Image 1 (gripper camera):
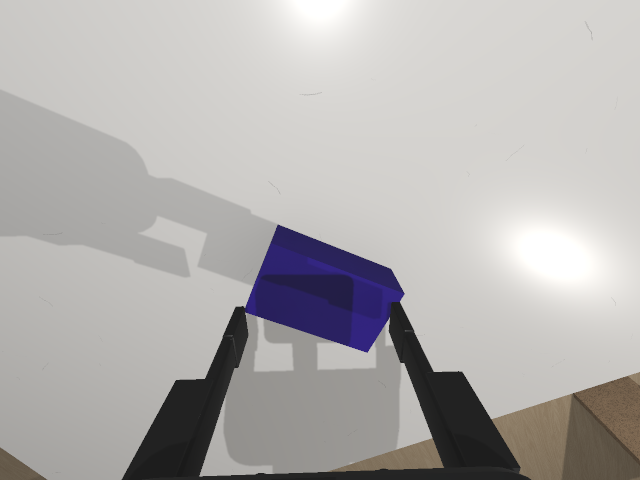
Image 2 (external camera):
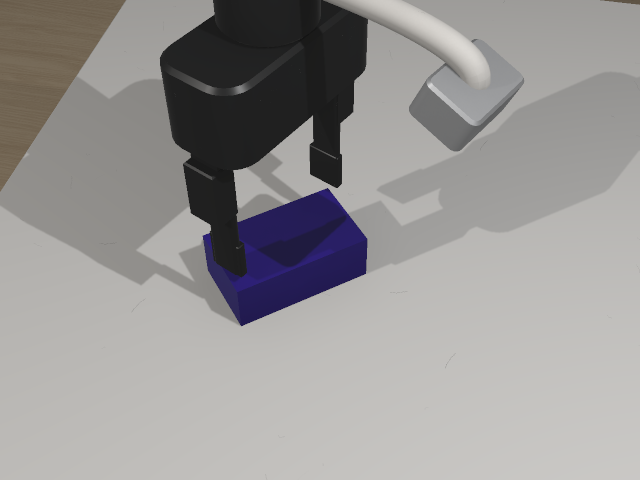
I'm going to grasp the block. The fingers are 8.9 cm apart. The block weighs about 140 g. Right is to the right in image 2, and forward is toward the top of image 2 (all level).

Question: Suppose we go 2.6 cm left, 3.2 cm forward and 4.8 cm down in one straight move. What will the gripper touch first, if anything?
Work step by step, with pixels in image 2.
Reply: Path of the gripper's tip: (280, 221) to (246, 235)
Height above the table: 4.2 cm to -0.6 cm
After 1.2 cm, a finger hits the block at (224, 272).
Answer: The block
